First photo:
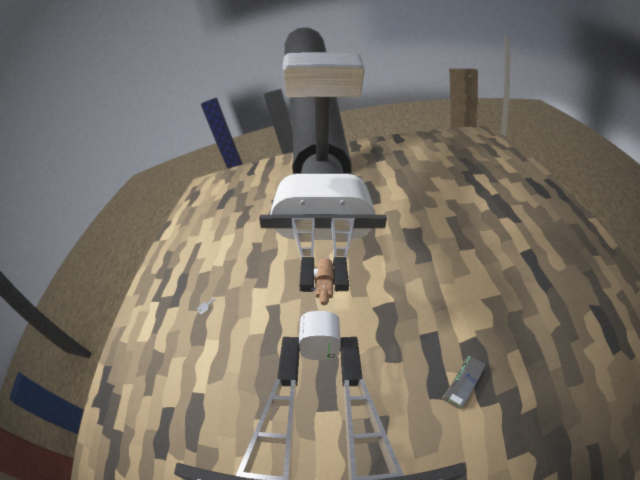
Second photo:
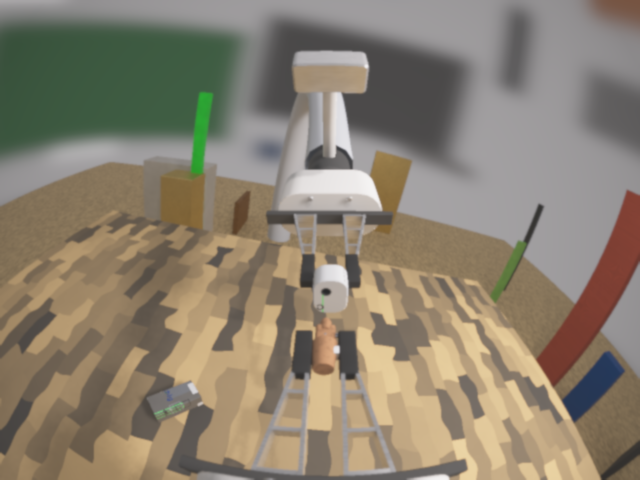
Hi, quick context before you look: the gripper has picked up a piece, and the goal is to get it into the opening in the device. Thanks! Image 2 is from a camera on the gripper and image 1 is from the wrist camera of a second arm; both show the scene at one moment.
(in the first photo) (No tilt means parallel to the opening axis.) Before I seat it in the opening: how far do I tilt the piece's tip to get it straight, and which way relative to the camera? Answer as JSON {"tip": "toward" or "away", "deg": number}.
{"tip": "toward", "deg": 2}

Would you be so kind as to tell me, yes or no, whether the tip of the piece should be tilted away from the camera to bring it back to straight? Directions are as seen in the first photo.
No
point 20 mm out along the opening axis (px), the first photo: (324, 293)

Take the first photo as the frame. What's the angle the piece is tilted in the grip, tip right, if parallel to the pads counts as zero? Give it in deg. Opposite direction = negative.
-2
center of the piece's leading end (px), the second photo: (326, 320)
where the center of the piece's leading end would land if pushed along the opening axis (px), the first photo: (324, 326)

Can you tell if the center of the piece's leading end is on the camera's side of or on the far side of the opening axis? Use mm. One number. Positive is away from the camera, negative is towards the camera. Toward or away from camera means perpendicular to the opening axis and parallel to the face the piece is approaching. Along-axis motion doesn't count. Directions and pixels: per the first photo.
6.7
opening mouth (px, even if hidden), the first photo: (324, 320)
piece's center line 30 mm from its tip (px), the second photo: (323, 361)
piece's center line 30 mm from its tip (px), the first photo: (325, 268)
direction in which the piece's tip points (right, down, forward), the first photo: [-0.03, 0.64, -0.76]
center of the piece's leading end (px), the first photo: (324, 303)

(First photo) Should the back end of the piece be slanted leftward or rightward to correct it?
It should be slanted leftward.

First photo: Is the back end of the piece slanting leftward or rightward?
It slants rightward.
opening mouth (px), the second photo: (326, 292)
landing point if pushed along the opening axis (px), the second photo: (326, 299)

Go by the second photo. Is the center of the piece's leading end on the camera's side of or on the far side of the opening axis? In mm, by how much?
far side, 6.7 mm

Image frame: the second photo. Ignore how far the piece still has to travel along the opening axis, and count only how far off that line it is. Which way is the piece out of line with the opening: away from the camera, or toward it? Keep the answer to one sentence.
It is out of line away from the camera.

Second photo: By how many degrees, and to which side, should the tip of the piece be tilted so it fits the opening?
2° to the left

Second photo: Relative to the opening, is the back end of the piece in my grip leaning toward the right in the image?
No
